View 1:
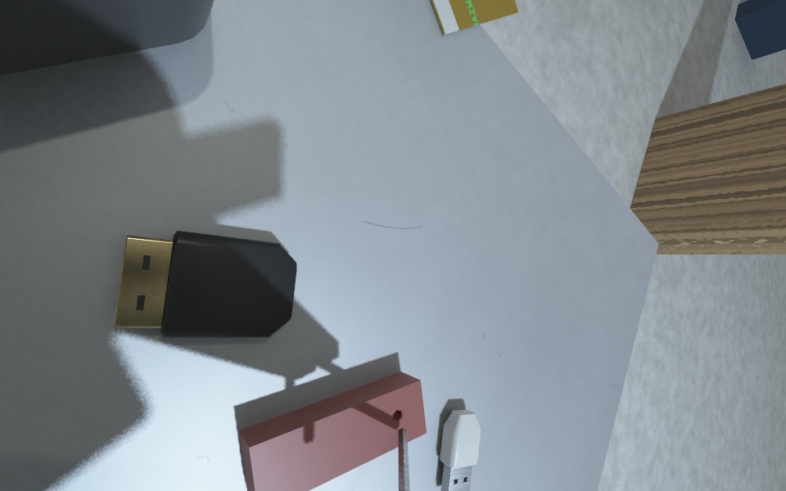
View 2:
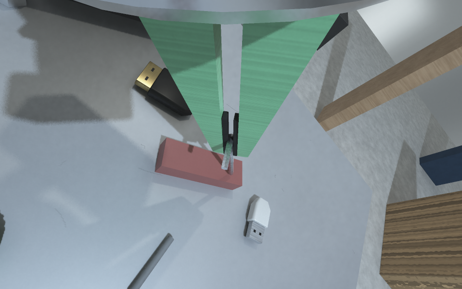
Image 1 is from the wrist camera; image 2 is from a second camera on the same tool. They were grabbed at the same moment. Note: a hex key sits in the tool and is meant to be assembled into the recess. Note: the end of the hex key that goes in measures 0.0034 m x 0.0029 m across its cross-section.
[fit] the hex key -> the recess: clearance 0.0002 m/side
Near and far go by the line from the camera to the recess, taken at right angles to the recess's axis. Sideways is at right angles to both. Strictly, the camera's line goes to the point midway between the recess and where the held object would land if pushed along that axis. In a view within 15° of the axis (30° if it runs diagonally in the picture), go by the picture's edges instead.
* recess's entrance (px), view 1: (398, 415)
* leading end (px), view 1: (402, 432)
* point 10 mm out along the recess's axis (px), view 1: (415, 426)
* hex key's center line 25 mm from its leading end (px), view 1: (403, 480)
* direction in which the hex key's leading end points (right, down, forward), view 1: [0.01, -0.05, 1.00]
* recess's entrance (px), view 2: (229, 168)
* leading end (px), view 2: (231, 173)
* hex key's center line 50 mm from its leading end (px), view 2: (231, 136)
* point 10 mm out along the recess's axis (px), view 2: (237, 164)
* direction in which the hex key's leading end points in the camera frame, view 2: [0.00, 0.48, 0.88]
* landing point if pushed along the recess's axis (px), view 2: (228, 174)
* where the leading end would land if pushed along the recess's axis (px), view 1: (397, 429)
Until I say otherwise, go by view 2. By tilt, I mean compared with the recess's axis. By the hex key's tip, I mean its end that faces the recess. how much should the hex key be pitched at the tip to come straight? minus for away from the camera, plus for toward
+28°
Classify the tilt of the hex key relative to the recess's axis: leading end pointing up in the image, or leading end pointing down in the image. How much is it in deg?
down, 19 degrees
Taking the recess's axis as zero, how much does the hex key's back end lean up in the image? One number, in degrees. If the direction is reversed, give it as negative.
19
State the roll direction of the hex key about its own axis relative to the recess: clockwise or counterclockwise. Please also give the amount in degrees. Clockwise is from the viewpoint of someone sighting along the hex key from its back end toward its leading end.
Hard to tell from this view: probably between 35 degrees clockwise and 5 degrees clockwise. A closer look or another angle would help.
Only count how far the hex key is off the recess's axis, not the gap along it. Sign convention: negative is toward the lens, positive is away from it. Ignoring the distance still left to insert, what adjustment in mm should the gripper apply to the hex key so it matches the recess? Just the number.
3
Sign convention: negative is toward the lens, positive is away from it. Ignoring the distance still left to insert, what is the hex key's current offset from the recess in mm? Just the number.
-3
